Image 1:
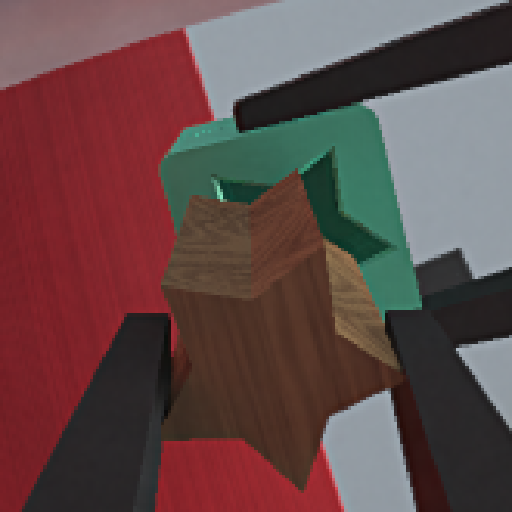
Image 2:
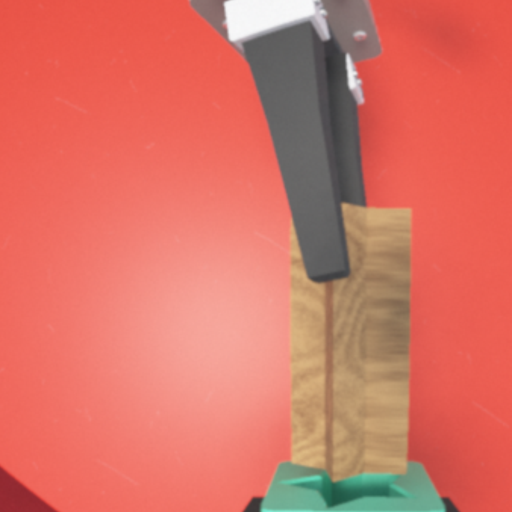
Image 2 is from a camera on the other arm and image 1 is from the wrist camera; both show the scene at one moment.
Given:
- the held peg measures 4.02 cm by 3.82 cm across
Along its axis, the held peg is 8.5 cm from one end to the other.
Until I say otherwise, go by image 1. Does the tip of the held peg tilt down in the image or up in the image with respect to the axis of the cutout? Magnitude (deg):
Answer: 0 degrees

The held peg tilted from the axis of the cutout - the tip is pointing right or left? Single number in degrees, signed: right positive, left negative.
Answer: 0

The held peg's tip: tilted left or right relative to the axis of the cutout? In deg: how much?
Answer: 0 degrees

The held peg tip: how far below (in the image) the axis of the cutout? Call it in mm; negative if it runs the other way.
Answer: 1.4
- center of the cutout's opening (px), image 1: (293,242)
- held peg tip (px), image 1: (262,252)
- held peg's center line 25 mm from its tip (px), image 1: (264,278)
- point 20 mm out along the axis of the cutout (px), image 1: (297,261)
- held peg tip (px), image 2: (352,463)
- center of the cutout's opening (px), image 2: (351,483)
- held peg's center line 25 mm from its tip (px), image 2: (353,392)
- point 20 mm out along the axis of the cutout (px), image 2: (352,424)
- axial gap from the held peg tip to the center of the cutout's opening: 4.7 mm
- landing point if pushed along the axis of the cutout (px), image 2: (352,476)
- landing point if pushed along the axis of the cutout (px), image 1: (262,248)
